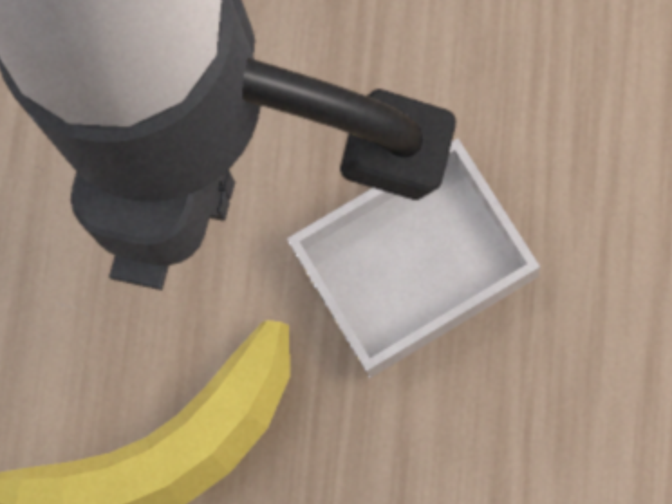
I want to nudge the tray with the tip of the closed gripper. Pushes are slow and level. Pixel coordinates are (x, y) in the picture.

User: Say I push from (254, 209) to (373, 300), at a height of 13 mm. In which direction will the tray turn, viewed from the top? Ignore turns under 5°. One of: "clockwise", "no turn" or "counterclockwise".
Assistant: counterclockwise
